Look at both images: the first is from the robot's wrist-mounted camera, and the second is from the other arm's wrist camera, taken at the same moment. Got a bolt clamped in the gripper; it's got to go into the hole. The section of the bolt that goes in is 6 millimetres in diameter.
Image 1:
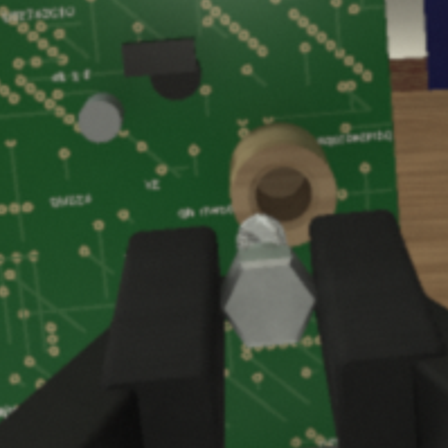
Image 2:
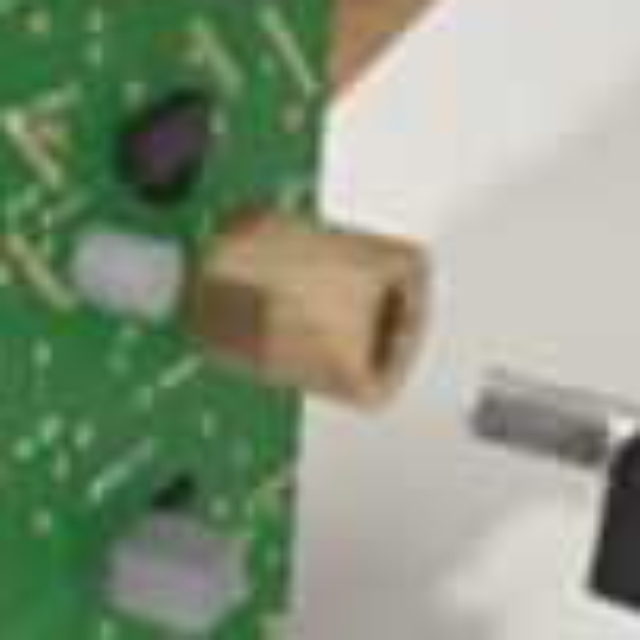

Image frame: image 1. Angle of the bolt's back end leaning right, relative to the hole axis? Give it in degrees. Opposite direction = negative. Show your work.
Tip at (261, 237)
20 mm back along its center line: (267, 288)
If it were straight, that would be at (267, 288)
The difference has a component of 0.0 px left
At about 9.28 px/mm, that's 0.0 / 9.28 = 0.0 mm
Its back end leans asin(0.0 / 20) = 0° that way
Answer: 0
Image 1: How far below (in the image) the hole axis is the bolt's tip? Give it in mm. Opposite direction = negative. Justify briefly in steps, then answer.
Tip at (261, 237), hole at (284, 196)
Gap along the axis ≈ 9.3 mm
Pushed straight in, it lands at (259, 217)
Its miss has a component of 20.7 px down in the image
Scale that way ≈ 7.42 px/mm
Offset = 20.7 / 7.42 = 2.8 mm
Answer: 2.8
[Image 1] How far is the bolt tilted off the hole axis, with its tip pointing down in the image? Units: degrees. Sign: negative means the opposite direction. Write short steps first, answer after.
Tip at (261, 237)
20 mm back along its center line: (267, 288)
If it were straight, that would be at (267, 288)
The difference has a component of 0.0 px down in the image
At about 8.88 px/mm, that's 0.0 / 8.88 = 0.0 mm
Its back end leans asin(0.0 / 20) = 0° that way
Answer: 0
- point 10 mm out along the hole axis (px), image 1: (288, 216)
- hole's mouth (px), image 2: (395, 327)
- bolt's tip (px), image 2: (480, 402)
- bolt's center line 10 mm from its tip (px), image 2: (600, 435)
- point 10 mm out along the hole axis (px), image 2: (510, 359)
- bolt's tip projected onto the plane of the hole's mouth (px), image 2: (373, 372)
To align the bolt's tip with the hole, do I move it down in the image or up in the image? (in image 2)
up
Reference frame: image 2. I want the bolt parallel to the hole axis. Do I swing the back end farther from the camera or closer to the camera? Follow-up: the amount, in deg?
0 degrees
